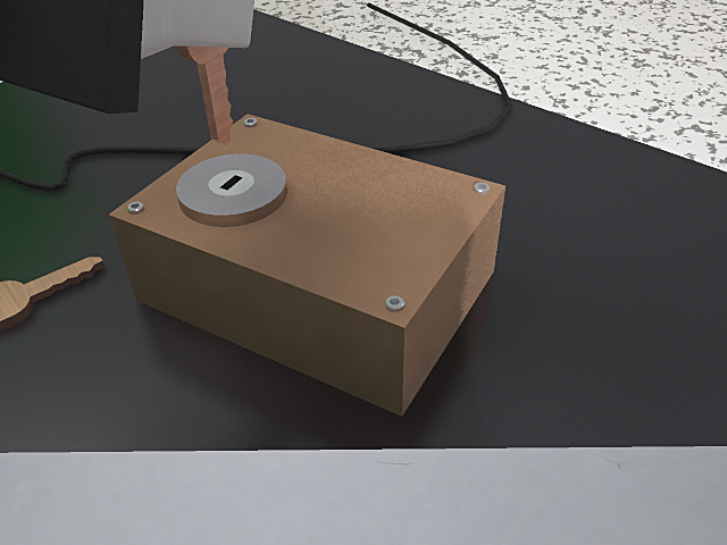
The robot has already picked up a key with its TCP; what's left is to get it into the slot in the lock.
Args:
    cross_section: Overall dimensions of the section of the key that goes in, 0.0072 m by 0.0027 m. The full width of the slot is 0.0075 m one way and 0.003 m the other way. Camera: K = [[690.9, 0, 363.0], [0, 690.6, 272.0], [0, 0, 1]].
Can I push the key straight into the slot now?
Yes. It's lined up and straight, so push it straight in.
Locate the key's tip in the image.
(224, 142)
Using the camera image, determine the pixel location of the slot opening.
(231, 182)
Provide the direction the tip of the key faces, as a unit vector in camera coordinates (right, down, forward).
[0.02, 0.75, 0.66]
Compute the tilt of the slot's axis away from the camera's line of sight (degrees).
57°
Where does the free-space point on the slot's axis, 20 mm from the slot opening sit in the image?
(220, 121)
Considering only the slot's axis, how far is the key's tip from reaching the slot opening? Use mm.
13.5 mm
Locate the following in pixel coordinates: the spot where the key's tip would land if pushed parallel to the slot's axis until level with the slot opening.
(231, 182)
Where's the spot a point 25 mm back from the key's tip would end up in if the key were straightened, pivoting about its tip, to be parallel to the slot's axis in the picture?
(209, 56)
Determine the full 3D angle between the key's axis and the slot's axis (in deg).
0°
